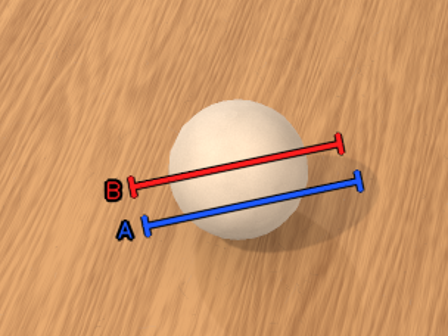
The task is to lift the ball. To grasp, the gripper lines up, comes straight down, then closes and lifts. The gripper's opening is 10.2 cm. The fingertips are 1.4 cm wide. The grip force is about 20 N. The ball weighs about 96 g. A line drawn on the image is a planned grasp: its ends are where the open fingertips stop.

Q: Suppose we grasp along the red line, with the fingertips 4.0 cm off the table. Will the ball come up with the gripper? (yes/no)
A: yes
